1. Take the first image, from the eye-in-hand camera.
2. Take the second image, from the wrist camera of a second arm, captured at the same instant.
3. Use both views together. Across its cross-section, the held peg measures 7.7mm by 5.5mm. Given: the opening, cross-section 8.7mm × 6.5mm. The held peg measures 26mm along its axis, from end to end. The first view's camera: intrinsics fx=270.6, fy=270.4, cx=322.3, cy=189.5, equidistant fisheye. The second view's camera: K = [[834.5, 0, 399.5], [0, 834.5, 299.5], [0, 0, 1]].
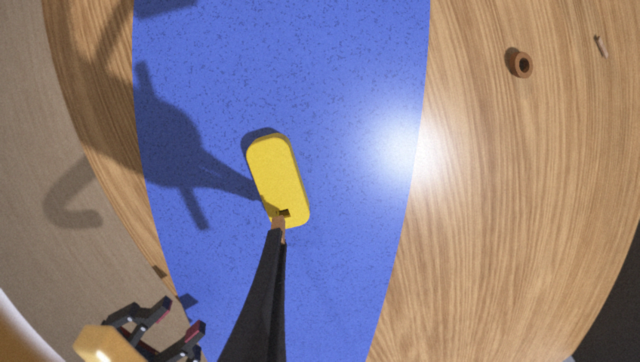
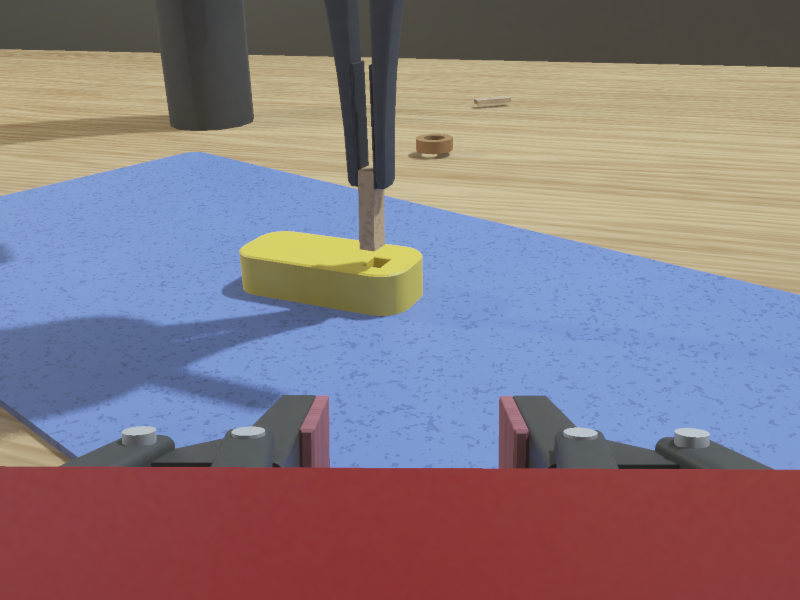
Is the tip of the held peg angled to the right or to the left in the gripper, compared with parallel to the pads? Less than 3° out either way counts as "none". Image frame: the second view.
none
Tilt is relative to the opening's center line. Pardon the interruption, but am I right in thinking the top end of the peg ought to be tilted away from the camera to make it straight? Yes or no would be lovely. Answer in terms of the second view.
No
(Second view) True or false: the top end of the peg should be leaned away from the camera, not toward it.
False
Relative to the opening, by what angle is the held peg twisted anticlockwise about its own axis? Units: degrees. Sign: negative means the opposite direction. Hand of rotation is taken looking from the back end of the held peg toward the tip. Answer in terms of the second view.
0
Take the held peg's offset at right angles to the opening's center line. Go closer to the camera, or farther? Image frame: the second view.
Farther.
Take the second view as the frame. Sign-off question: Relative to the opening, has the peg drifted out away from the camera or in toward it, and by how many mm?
In toward the camera, 2 mm
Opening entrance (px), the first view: x=283, y=214
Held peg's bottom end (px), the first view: x=278, y=219
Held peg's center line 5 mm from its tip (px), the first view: x=278, y=223
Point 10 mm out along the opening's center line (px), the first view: x=282, y=221
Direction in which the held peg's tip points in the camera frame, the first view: [-0.10, -0.40, 0.91]
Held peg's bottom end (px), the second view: x=372, y=247
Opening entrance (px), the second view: x=376, y=262
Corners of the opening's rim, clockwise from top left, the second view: x=362, y=265, x=374, y=256, x=391, y=258, x=379, y=267
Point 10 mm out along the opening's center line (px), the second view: x=375, y=233
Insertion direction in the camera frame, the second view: [0.03, 0.91, 0.40]
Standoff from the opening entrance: 6 mm
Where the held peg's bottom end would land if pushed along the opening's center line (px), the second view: x=373, y=264
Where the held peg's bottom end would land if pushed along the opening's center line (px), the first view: x=279, y=215
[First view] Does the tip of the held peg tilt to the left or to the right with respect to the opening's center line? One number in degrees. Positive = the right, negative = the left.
-3
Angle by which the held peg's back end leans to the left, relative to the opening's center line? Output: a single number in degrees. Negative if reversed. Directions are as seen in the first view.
-3
